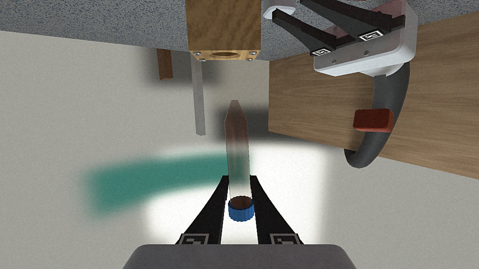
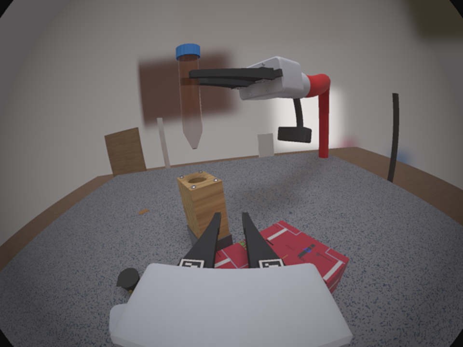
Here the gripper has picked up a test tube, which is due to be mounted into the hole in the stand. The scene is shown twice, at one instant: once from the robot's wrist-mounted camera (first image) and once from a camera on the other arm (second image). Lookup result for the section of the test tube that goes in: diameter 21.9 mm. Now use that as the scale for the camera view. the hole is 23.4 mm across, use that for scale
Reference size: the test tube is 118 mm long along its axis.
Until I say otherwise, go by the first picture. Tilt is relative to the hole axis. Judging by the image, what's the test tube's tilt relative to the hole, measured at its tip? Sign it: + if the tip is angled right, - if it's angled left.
-2°
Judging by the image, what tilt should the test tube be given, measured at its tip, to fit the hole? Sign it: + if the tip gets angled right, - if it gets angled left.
2°
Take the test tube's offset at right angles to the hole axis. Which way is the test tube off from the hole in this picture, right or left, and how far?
Right, 7.4 mm
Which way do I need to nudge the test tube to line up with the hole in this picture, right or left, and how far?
Left, 7.4 mm
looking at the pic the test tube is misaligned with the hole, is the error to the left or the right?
to the right
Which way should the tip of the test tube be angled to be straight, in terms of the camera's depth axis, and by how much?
Toward the camera, 2°
